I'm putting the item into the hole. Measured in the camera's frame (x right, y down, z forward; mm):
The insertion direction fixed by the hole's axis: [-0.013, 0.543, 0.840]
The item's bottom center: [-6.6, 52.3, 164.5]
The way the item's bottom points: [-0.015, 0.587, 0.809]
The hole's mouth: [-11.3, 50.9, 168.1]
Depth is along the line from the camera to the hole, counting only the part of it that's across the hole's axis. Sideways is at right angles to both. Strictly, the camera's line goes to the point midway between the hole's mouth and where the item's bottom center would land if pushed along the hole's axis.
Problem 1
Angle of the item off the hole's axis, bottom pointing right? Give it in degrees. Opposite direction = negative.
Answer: -0.6
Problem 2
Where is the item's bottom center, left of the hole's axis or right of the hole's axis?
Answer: Right
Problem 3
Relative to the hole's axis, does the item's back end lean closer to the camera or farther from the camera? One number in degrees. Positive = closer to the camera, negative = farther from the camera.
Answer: -3.1
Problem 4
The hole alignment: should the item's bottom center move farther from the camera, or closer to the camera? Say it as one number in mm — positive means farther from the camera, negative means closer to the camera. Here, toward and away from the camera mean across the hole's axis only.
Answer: 3.7
